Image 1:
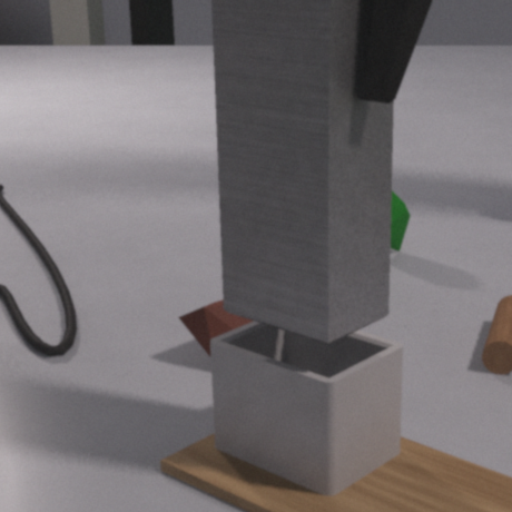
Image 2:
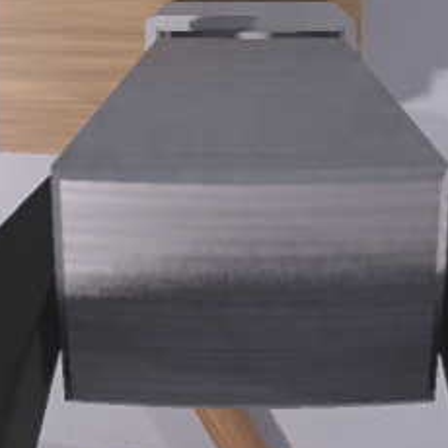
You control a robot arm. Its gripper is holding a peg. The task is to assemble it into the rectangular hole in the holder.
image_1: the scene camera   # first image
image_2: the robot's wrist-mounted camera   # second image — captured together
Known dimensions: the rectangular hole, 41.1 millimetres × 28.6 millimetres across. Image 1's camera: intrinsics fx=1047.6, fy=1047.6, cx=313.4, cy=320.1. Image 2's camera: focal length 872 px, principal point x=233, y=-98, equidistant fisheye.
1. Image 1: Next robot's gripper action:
It's lined up and straight, so push it straight in.
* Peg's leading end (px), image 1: x=305, y=315
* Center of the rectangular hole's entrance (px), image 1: x=305, y=342
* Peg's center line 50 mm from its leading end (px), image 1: x=304, y=149
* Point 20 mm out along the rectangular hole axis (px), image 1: x=305, y=280
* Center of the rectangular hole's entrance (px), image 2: x=250, y=93
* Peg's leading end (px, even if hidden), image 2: x=250, y=100
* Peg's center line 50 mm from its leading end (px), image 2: x=250, y=160
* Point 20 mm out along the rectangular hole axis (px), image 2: x=250, y=111
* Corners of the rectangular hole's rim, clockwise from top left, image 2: x=160, y=31, x=339, y=31, x=338, y=152, x=162, y=152
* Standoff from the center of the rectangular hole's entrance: 9 mm
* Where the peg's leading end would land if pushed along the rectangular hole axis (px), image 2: x=250, y=93
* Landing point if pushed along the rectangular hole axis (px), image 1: x=305, y=342
